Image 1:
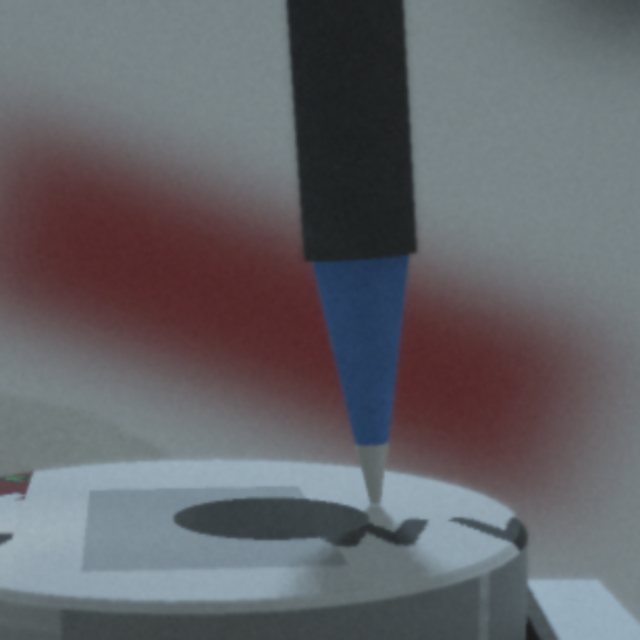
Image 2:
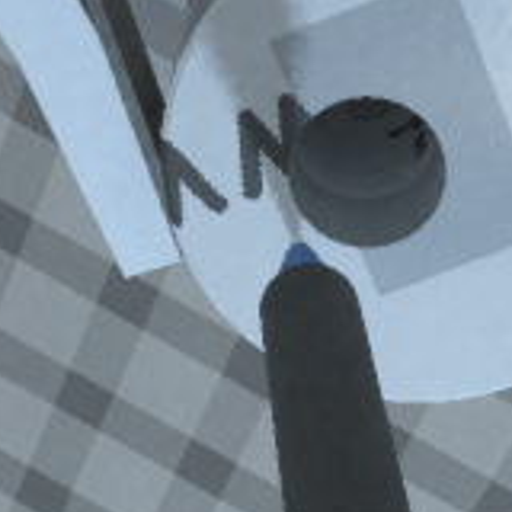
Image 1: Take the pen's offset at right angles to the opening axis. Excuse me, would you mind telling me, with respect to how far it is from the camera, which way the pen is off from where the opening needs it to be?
Too far from the camera
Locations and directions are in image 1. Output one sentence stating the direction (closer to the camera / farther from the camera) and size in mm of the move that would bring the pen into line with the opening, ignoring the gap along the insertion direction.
Move it 4.2 mm closer to the camera.
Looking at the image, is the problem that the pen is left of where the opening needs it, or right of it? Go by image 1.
It's right of it.
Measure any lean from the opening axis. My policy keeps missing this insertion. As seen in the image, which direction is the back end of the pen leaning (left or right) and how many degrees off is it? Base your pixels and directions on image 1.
Left, 4 degrees
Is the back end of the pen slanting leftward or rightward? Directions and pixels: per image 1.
It slants leftward.
